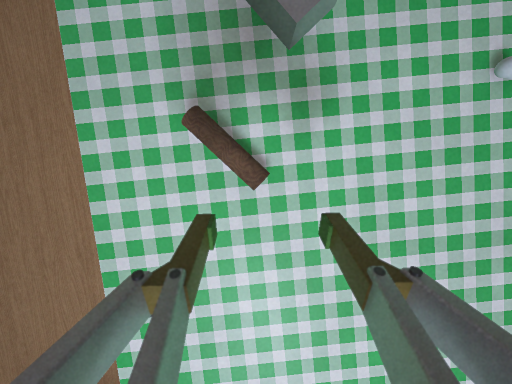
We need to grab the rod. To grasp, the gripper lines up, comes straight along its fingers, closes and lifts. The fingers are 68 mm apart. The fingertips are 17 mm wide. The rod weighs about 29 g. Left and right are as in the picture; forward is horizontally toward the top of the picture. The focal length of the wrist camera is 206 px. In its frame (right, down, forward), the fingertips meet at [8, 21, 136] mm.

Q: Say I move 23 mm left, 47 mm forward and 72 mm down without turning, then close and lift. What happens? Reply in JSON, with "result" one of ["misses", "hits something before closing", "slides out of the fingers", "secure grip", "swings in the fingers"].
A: {"result": "slides out of the fingers"}

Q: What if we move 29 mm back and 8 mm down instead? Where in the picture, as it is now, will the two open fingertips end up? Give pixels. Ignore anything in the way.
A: [219, 261] and [314, 260]

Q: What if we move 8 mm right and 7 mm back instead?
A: [229, 235] and [331, 234]

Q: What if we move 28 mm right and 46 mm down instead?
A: [257, 212] and [334, 211]

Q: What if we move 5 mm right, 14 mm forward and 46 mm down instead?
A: [230, 196] and [308, 196]
